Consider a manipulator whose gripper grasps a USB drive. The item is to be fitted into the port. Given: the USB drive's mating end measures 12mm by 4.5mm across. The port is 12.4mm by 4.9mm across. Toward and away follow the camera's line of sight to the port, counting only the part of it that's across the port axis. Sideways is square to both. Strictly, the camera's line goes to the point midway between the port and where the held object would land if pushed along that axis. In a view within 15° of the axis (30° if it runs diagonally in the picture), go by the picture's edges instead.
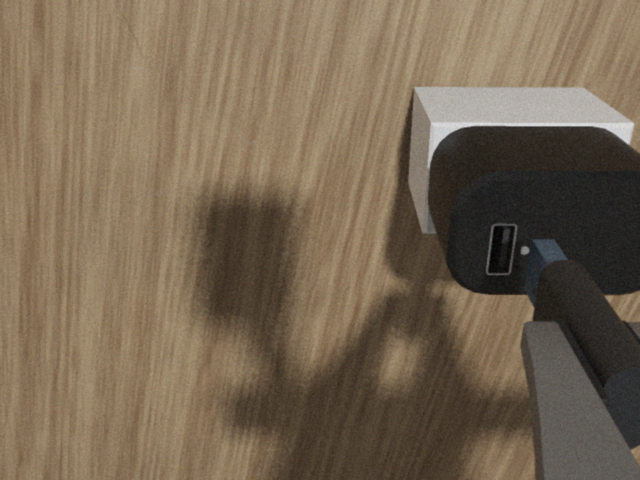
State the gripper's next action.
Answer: Shift the USB drive 5 mm left and 2 mm farther from the camera. Then guide it straight in.
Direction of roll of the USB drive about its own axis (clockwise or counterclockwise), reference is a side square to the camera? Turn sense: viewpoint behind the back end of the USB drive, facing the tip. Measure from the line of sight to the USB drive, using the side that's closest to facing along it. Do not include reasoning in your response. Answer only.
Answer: Clockwise
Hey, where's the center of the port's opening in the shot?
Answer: (501, 249)
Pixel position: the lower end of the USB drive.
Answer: (539, 265)
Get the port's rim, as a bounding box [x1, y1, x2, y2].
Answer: [487, 225, 515, 273]
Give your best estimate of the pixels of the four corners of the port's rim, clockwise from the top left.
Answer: (493, 225), (515, 225), (508, 273), (487, 273)
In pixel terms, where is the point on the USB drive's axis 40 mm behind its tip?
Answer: (617, 397)
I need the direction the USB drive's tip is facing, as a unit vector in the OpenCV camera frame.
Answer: [0.01, -0.44, 0.90]
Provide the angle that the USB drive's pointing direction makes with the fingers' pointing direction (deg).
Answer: 0 degrees
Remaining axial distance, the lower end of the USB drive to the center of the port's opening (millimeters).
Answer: 15 mm
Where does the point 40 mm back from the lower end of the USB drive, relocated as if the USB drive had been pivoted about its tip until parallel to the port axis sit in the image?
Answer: (616, 397)
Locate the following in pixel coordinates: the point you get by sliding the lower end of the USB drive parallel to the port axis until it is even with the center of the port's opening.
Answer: (519, 231)
